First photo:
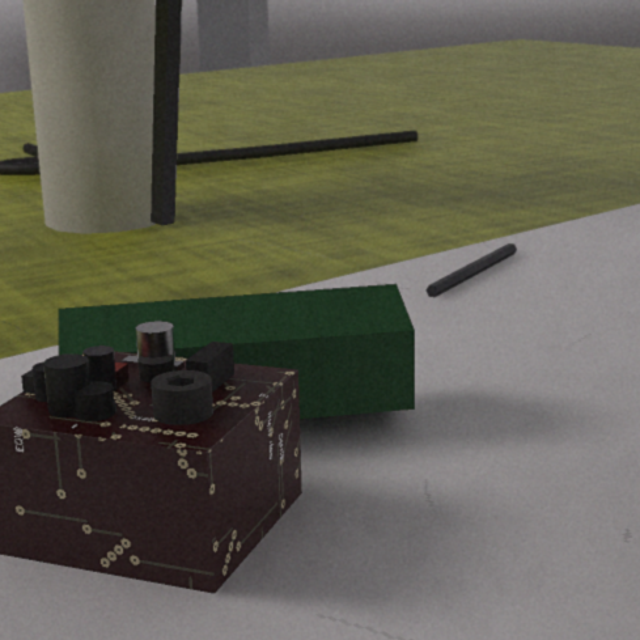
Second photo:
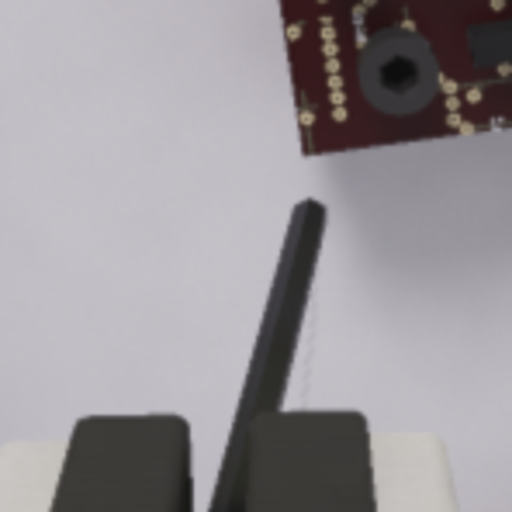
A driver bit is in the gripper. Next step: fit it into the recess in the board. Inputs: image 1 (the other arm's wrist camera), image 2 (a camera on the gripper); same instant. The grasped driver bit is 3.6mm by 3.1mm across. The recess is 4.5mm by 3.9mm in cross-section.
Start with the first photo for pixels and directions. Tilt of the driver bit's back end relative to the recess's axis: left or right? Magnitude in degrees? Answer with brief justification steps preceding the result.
Tip at (162, 220)
20 mm back along its center line: (166, 75)
If it were straight, that would be at (152, 66)
The difference has a component of 13.8 px right
At about 7.96 px/mm, that's 13.8 / 7.96 = 1.7 mm
Its back end leans asin(1.7 / 20) = 5° that way, so its tip points left
Final answer: Right, 5°
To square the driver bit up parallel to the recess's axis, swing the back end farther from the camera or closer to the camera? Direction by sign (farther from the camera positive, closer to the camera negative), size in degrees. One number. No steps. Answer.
+15
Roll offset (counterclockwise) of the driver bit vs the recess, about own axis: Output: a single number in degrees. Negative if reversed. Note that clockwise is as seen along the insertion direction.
-7
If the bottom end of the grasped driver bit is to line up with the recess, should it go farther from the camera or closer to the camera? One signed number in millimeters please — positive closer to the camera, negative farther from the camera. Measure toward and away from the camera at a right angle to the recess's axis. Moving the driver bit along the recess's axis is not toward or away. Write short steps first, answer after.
The first photo: tip at (162, 220), recess at (181, 380)
The second photo: tip at (310, 212), recess at (399, 76)
Let g be the gap along the axis, d the offset away from the first photo's camera, and s the offset to the right in the first photo
s ≈ -1.1 mm
In the first photo it looks 21.4 mm out along the axis: 0.94 g + 0.34 d = 21.4
In the second photo it looks -11.5 mm across the axis (right is positive): 0.94 d + 0.35 s = -11.5
Solving: g = 27.0 mm, d = -11.8 mm
Final answer: -11.8
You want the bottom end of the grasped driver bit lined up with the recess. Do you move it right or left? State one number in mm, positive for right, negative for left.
+1.1
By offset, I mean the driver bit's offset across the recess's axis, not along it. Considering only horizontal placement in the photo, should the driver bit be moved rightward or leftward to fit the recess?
It should be moved rightward.
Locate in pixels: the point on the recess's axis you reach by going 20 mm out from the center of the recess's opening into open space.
(172, 250)
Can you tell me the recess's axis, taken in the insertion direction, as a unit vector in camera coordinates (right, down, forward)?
[0.05, 0.94, 0.34]
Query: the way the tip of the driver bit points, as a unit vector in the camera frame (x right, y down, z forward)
[-0.05, 0.83, 0.56]
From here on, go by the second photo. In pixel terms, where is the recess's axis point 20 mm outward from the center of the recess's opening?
(413, 129)
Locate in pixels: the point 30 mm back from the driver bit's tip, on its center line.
(256, 420)
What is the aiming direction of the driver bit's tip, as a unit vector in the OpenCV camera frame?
[0.16, -0.44, 0.88]
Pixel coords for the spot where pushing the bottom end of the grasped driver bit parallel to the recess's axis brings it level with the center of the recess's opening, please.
(307, 128)
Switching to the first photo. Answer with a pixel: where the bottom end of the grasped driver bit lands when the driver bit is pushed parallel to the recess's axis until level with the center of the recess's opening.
(175, 409)
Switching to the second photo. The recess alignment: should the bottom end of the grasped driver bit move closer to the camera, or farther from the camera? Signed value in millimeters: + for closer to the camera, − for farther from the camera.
+4.5
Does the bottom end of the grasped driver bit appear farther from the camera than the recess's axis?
Yes
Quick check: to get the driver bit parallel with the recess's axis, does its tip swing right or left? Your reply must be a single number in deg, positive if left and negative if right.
+11
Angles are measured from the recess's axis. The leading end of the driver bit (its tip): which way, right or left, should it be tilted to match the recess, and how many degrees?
Left, 11°
